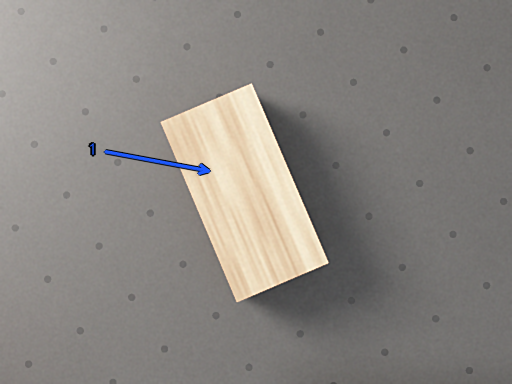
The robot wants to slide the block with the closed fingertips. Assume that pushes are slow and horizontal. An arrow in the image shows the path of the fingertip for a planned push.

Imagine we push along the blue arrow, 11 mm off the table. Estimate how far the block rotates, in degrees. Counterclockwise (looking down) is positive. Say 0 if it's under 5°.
-23

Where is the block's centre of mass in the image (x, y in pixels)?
(244, 193)
